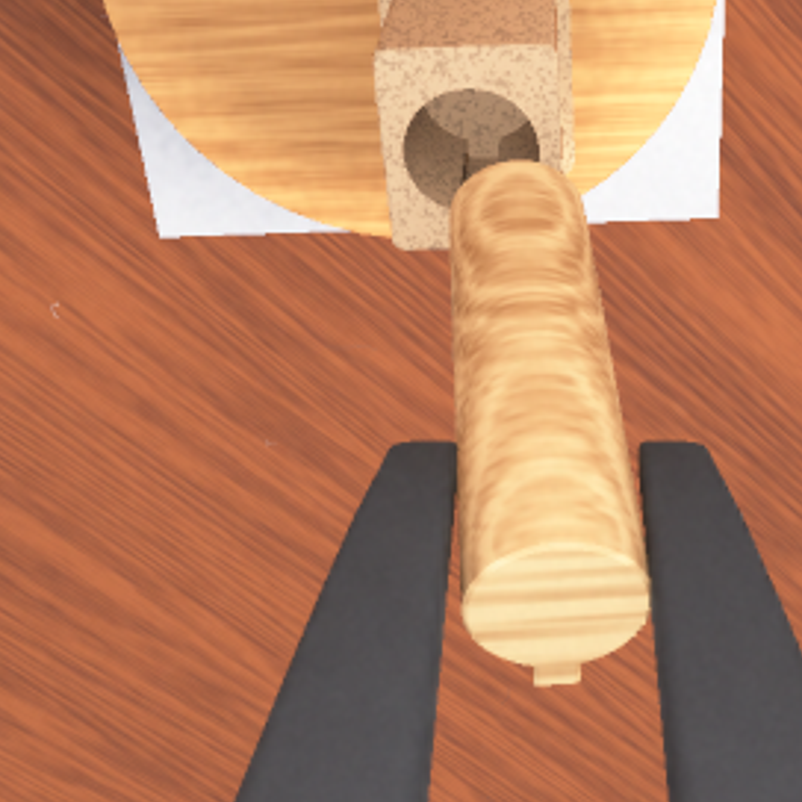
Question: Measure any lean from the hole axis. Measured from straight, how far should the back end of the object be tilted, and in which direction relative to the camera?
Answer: 7°, toward the camera
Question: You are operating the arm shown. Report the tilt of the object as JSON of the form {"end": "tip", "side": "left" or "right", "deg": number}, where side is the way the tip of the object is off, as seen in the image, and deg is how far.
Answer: {"end": "tip", "side": "left", "deg": 5}
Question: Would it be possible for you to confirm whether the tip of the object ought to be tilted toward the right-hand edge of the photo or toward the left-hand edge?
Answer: It ought to be tilted toward the right-hand edge.
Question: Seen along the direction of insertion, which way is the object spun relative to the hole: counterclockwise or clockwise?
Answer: It's spun clockwise.
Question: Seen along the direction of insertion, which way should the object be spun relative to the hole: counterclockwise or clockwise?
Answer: It should be spun counterclockwise.
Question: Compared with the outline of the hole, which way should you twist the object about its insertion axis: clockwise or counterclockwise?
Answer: Twist it counterclockwise.
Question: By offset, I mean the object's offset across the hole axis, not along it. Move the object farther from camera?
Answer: No
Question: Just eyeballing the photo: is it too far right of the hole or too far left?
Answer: It's too far right.
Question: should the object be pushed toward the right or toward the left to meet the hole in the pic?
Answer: toward the left
